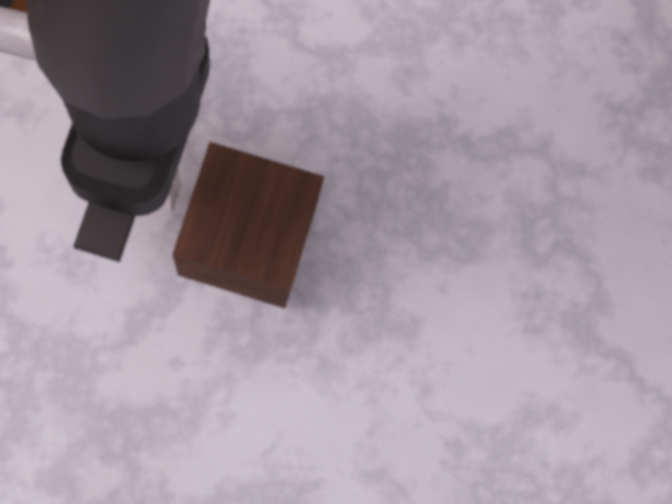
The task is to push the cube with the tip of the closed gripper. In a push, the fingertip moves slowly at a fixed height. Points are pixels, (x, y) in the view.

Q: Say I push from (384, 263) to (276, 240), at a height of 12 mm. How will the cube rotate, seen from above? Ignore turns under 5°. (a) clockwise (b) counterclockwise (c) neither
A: c
